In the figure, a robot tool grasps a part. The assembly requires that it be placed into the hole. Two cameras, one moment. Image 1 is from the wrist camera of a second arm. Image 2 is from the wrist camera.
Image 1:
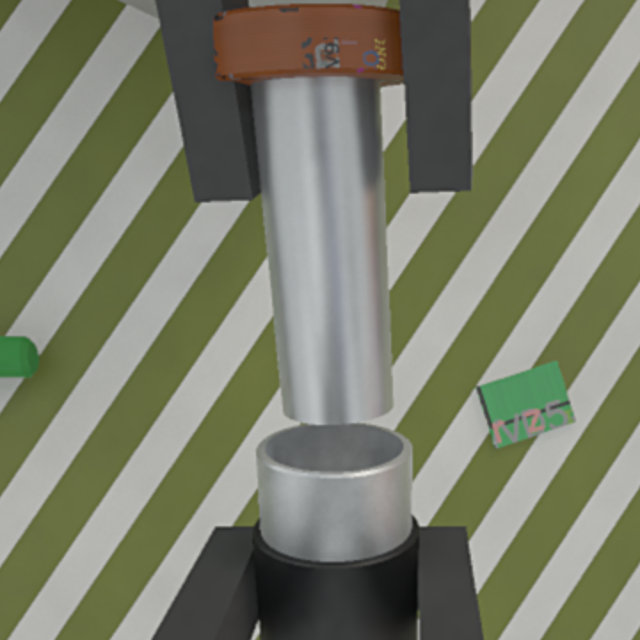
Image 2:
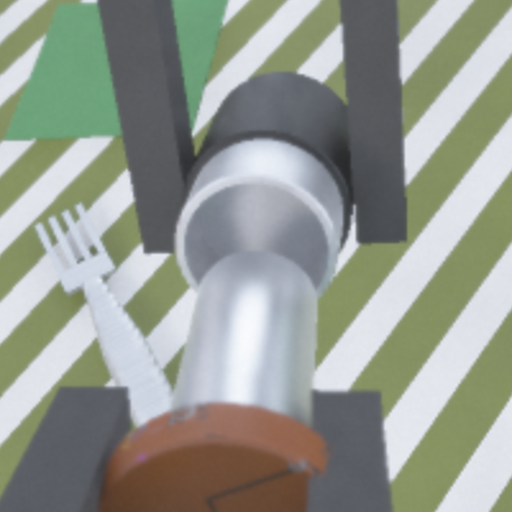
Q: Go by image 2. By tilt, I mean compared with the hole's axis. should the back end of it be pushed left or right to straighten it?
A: left

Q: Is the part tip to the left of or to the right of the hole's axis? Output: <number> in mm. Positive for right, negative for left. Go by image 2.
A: 2.2

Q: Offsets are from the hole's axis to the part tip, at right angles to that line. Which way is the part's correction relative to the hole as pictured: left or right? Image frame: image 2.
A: Left

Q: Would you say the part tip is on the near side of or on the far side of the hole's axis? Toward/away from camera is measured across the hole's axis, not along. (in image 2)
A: Far side

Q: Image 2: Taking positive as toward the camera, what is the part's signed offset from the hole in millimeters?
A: -6.8 mm
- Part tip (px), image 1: [338, 407]
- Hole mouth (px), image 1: [334, 445]
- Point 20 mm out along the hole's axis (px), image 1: [331, 324]
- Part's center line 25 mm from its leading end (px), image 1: [327, 255]
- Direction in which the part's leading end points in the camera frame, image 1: [0.03, 0.92, 0.40]
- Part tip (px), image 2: [257, 304]
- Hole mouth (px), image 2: [256, 251]
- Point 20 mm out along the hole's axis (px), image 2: [239, 312]
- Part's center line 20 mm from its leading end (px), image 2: [247, 373]
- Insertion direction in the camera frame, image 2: [0.06, -0.52, 0.85]
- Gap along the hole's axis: 4.3 mm
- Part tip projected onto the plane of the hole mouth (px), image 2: [260, 291]
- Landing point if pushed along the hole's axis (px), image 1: [339, 431]

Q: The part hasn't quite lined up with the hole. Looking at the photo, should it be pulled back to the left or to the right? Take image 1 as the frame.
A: It should be pulled back to the left.

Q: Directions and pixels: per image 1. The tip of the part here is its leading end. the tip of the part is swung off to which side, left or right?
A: right

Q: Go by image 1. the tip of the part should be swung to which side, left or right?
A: left
